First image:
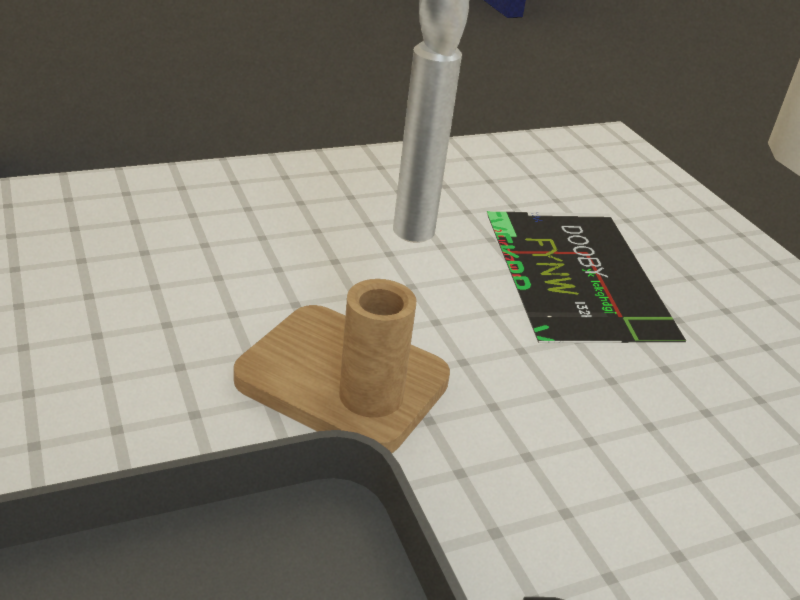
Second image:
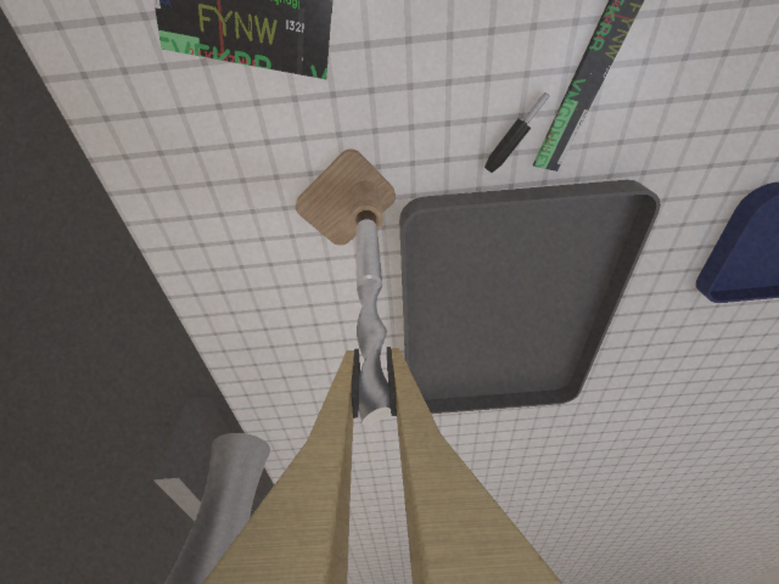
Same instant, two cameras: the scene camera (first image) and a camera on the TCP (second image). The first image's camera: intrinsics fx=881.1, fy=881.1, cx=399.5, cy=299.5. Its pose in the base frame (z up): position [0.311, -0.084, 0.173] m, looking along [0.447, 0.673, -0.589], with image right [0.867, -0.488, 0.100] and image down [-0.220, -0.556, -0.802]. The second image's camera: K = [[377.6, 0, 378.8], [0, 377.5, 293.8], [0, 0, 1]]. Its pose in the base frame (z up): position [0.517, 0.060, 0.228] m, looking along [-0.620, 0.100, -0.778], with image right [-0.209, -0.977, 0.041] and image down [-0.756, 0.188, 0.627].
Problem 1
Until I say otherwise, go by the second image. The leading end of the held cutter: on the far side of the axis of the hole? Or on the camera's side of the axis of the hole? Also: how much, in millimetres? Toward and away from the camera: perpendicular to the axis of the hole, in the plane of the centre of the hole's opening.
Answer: camera's side, 6.8 mm
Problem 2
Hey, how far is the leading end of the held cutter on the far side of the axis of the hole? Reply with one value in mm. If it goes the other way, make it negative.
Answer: -6.8
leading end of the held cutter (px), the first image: [413, 233]
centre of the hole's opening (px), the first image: [381, 298]
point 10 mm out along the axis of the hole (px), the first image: [385, 268]
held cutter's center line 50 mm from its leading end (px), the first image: [438, 50]
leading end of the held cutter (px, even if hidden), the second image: [366, 228]
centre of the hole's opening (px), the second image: [366, 221]
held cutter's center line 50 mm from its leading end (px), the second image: [369, 286]
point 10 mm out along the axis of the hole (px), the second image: [366, 229]
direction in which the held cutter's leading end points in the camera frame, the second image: [-0.05, -0.63, 0.78]
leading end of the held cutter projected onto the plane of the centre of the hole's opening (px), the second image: [366, 210]
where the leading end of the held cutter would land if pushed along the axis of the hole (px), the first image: [405, 296]
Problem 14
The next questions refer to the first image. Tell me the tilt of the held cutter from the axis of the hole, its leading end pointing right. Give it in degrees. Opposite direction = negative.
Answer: 0
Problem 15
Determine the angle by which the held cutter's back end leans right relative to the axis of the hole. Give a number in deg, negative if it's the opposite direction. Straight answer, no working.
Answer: 0
